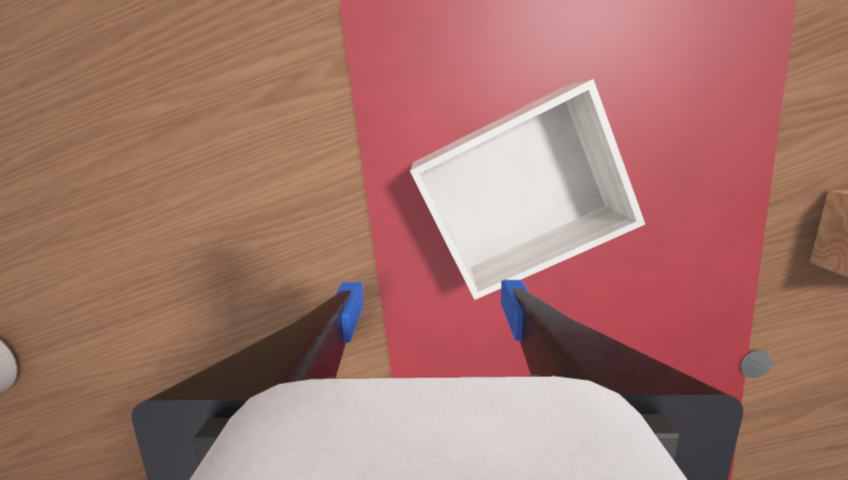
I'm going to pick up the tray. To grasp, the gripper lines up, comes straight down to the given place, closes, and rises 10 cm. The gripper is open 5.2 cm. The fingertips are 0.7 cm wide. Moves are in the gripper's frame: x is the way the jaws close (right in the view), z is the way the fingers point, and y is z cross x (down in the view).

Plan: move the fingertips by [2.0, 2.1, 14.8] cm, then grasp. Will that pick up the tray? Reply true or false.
true

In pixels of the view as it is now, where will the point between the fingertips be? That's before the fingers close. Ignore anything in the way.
[458, 238]

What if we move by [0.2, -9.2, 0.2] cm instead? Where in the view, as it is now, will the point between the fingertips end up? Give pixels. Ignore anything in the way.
[433, 27]

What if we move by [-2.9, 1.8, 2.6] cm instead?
[367, 307]

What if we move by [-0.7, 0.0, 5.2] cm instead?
[417, 251]

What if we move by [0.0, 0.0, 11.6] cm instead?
[430, 220]
